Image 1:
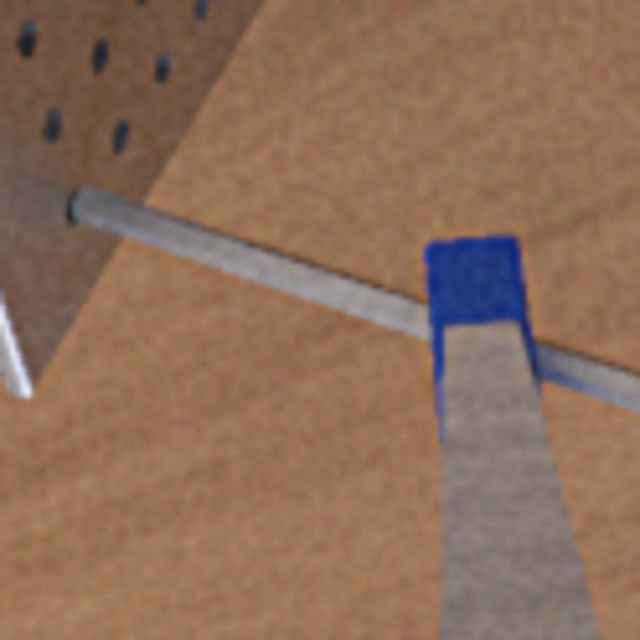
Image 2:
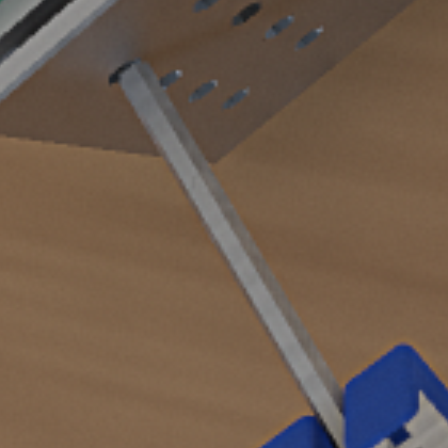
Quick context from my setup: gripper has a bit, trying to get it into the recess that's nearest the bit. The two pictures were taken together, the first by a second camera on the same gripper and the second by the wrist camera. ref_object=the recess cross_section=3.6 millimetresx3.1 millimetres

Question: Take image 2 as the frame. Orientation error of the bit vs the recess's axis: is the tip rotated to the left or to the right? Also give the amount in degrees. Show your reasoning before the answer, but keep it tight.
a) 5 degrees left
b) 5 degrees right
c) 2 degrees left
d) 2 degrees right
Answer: Tip at (132, 71)
30 mm back along its center line: (311, 374)
If it were straight, that would be at (340, 361)
The difference has a component of 30.8 px to the left
At about 12.27 px/mm, that's 30.8 / 12.27 = 2.5 mm
Its back end leans asin(2.5 / 30) = 5° that way, so its tip points to the right
Answer: b
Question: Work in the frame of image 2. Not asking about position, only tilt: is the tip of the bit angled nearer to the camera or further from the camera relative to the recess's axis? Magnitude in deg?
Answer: Further, 4 degrees
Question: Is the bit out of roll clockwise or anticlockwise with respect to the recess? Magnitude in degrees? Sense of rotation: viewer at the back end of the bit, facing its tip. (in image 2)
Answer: Unclear from this view: probably between 33 degrees clockwise and 8 degrees anticlockwise. I'd look again from closer, or from another side.
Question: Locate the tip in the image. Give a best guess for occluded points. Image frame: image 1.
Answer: (79, 201)
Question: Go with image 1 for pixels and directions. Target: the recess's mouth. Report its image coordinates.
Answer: (75, 207)
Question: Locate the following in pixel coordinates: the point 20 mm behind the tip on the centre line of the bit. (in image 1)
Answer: (289, 273)
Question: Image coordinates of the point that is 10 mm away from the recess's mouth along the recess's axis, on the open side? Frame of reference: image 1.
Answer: (182, 229)
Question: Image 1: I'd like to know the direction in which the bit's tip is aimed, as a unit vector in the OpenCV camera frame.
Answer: [-0.88, -0.28, 0.37]
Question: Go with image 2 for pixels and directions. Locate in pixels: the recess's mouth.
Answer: (124, 71)
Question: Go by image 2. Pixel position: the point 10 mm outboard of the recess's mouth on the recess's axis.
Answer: (193, 167)
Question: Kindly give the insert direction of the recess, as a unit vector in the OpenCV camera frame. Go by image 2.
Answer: [-0.58, -0.81, 0.07]
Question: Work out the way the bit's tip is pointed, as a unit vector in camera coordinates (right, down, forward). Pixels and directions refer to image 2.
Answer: [-0.51, -0.85, 0.15]
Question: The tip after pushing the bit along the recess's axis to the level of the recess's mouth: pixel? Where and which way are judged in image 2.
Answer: (130, 68)
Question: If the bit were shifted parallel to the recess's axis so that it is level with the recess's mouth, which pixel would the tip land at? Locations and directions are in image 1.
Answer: (76, 201)
